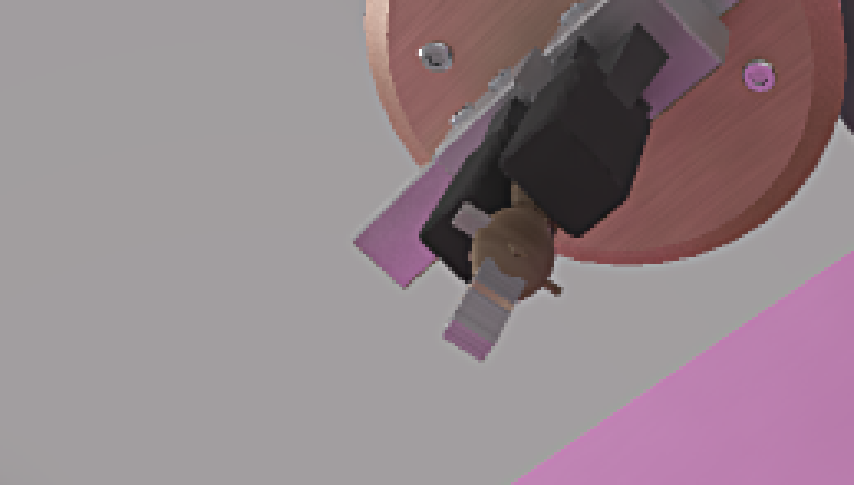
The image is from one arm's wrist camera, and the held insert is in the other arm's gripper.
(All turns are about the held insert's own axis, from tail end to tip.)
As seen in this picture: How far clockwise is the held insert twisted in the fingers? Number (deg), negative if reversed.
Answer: -13
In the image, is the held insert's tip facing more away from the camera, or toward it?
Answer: Toward
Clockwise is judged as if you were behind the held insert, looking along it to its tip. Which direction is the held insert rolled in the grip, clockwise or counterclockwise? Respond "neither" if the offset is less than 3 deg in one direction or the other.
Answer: Clockwise
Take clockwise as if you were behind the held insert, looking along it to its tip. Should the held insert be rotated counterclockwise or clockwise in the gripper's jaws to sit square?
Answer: Counterclockwise
